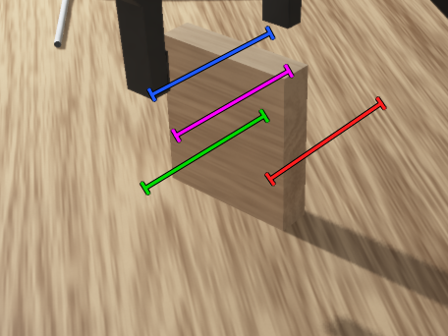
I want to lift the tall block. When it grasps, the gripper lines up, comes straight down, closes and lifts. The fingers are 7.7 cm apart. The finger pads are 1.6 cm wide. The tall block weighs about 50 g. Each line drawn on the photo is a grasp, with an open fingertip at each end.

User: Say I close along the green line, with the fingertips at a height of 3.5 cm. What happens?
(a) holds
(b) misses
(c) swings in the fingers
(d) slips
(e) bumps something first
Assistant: a
